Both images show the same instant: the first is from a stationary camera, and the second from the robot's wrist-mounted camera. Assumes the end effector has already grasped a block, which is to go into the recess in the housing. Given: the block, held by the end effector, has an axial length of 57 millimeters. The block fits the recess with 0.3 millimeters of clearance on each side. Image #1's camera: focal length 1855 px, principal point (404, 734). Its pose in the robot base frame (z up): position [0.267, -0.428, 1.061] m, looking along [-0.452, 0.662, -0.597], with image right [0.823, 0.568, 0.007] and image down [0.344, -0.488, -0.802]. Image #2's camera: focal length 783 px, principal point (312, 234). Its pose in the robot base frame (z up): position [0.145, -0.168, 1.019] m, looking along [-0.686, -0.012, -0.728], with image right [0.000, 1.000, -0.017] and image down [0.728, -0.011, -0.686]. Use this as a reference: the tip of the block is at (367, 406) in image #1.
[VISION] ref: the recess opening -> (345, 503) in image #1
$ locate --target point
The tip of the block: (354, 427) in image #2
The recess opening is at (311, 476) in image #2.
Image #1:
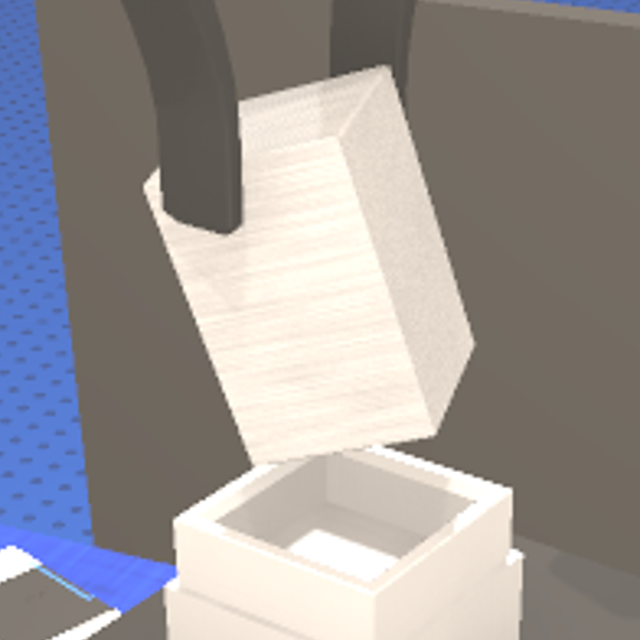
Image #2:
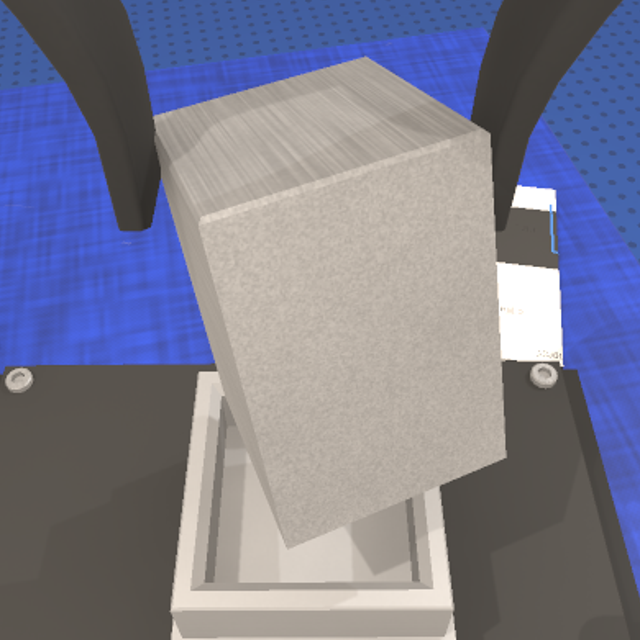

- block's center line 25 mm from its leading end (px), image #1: (326, 289)
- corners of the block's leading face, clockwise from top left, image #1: (307, 380), (471, 349), (434, 436), (258, 466)
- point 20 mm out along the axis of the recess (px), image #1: (344, 411)
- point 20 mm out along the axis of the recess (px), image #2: (309, 422)
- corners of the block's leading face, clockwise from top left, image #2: (230, 400), (402, 337), (500, 459), (290, 547)
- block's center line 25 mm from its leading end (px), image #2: (333, 312)
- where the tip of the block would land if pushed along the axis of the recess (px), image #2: (352, 475)
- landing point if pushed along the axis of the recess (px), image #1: (367, 487)
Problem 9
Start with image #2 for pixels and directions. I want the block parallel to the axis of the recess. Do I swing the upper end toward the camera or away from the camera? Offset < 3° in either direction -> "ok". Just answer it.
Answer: toward
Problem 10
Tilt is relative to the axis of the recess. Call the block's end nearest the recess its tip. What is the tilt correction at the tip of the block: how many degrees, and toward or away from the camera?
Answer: 16° away from the camera
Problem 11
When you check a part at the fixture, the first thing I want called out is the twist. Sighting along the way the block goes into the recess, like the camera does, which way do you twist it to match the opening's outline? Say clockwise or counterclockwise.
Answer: clockwise
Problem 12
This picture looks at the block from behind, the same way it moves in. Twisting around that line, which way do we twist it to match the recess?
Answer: Clockwise.
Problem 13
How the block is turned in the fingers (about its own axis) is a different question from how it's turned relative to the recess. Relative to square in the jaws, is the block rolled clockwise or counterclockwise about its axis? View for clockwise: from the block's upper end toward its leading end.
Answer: counterclockwise
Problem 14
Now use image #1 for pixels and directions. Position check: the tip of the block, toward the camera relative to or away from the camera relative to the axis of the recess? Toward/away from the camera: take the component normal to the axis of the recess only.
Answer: away
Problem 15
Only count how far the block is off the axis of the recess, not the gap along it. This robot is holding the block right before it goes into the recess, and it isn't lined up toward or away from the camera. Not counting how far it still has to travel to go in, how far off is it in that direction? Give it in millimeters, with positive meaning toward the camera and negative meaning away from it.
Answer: -6.2 mm
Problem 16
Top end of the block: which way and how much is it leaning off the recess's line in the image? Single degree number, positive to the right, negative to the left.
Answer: -18°
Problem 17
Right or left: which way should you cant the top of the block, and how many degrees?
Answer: Right, 18 degrees
